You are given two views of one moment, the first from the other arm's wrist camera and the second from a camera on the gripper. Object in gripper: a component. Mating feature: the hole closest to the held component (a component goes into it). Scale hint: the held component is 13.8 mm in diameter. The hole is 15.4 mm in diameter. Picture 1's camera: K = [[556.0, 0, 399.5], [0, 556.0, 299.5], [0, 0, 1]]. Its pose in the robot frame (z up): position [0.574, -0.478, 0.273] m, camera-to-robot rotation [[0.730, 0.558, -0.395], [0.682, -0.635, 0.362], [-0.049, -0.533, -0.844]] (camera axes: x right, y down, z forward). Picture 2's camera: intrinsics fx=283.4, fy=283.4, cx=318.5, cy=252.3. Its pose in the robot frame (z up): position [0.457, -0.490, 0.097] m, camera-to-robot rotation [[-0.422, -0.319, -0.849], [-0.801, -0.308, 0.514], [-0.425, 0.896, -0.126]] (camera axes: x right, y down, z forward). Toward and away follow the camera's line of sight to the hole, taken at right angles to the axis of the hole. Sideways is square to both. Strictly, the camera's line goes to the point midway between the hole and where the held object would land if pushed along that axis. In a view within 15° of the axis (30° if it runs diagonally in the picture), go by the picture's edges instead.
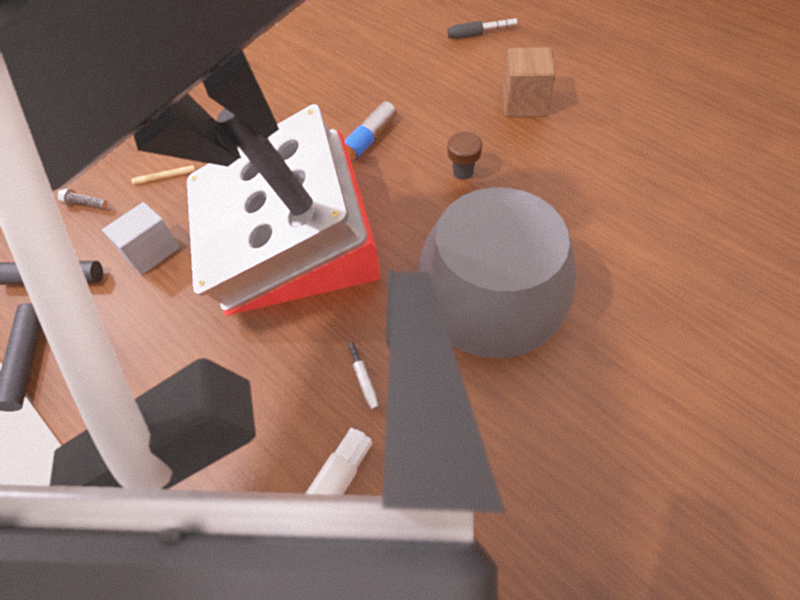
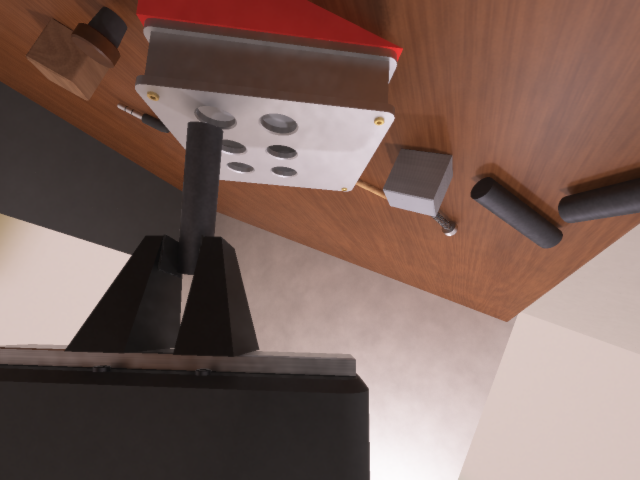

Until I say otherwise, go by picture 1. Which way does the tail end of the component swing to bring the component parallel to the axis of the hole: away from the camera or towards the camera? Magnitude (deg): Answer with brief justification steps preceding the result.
Tip at [301, 206]
50 mm back along its center line: [244, 130]
If it were straight, that would be at [242, 145]
The difference has a component of 10.5 px away from the camera
At about 1.29 px/mm, that's 10.5 / 1.29 = 8.1 mm
Its tail end leans asin(8.1 / 50) = 9° that way, so its tip points towards the camera
Final answer: towards, 9°
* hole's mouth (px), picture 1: [300, 214]
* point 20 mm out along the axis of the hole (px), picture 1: [278, 193]
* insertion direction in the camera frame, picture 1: [0.40, 0.41, 0.82]
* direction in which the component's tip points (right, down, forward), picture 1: [0.41, 0.57, 0.71]
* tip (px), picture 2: [205, 127]
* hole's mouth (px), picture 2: [216, 118]
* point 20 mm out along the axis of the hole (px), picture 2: [210, 164]
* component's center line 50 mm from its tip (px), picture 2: [196, 247]
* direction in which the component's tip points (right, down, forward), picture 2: [0.11, -0.99, -0.08]
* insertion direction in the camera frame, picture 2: [0.07, -0.99, 0.11]
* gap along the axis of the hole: 4.2 mm
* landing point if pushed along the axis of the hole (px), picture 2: [207, 118]
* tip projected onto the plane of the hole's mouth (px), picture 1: [306, 210]

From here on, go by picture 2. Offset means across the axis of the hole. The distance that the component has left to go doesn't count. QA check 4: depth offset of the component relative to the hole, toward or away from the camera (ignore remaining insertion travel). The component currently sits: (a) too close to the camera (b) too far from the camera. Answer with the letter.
b
